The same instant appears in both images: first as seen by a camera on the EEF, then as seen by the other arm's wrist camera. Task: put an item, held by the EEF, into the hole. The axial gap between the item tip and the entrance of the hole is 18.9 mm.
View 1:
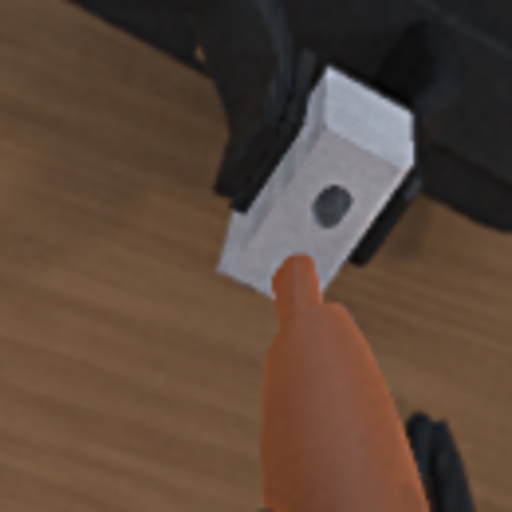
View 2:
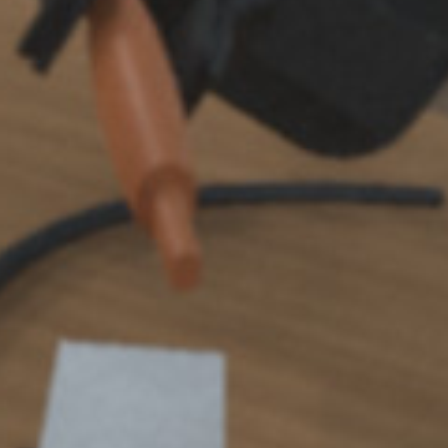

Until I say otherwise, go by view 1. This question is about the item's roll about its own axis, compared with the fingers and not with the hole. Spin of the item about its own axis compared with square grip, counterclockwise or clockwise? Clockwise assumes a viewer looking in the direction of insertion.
Clockwise
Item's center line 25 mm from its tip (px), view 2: (146, 132)
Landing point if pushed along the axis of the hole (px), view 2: (178, 426)
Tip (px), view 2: (185, 273)
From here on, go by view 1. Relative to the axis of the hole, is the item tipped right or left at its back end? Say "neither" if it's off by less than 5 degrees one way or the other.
Right
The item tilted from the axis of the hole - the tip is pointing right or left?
Left
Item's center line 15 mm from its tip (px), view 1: (312, 369)
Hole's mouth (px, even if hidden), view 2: (129, 426)
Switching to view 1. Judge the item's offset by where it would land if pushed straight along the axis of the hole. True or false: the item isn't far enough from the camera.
True
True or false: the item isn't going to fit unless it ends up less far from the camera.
False
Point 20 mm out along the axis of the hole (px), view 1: (322, 298)
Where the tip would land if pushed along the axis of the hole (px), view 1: (303, 188)
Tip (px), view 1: (292, 272)
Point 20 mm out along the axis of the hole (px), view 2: (145, 266)
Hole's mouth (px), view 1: (330, 207)
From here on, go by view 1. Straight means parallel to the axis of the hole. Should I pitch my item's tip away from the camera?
Yes.
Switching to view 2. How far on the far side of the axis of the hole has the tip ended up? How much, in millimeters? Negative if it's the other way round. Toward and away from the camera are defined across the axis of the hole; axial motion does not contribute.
-0.5
